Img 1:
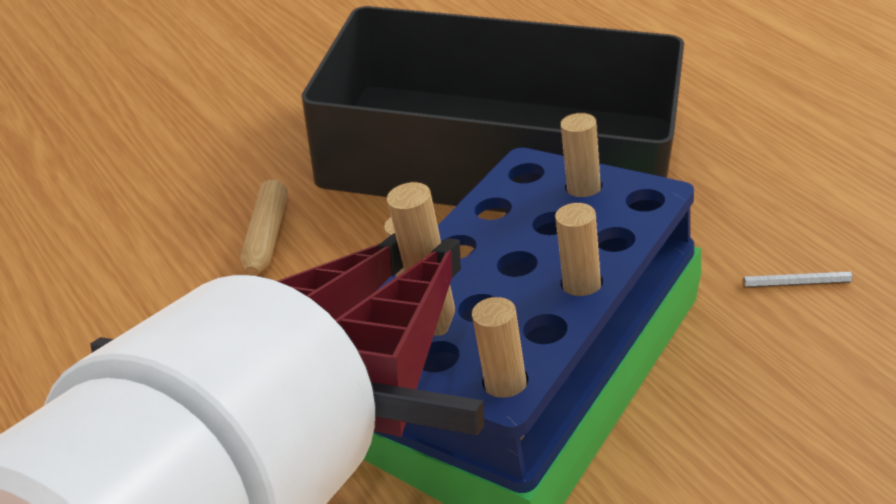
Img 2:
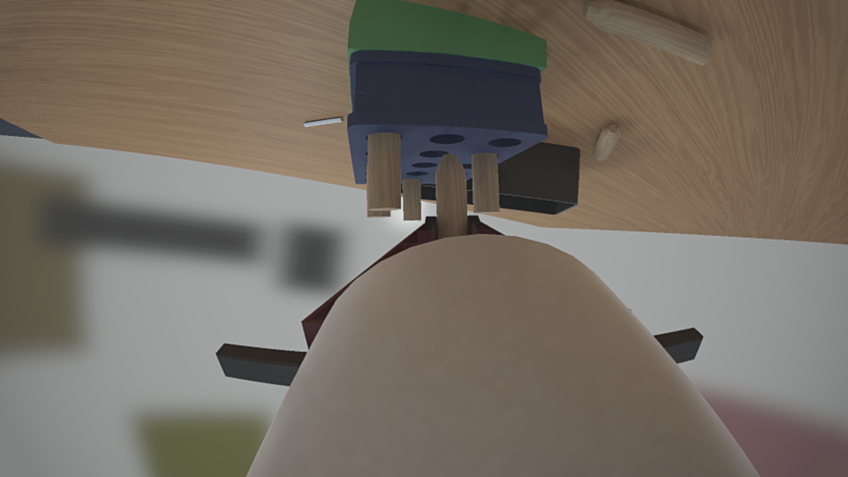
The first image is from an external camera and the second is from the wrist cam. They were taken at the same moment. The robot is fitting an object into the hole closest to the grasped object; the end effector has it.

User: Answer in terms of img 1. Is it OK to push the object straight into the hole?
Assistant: Not yet. Move the object 3 mm left and 9 mm toward the camera. Then push it straight in.
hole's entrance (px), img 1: (437, 356)
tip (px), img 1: (439, 329)
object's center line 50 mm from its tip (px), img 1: (418, 238)
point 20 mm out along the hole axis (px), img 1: (429, 321)
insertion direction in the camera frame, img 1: [0.15, 0.78, 0.60]
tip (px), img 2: (450, 155)
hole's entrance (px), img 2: (447, 139)
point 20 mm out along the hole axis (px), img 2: (448, 175)
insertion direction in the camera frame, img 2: [-0.02, -1.00, -0.01]
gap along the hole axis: 7 mm
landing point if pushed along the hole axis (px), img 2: (449, 143)
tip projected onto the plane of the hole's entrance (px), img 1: (441, 340)

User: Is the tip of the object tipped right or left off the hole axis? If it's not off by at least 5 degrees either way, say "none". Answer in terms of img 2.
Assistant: none
